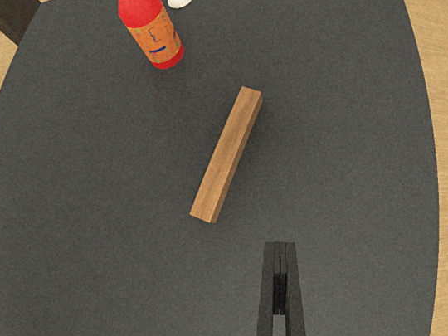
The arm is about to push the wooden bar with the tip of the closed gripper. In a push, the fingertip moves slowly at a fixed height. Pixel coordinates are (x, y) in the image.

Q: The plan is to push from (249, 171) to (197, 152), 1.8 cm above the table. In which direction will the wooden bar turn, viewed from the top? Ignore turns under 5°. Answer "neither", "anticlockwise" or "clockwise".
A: clockwise
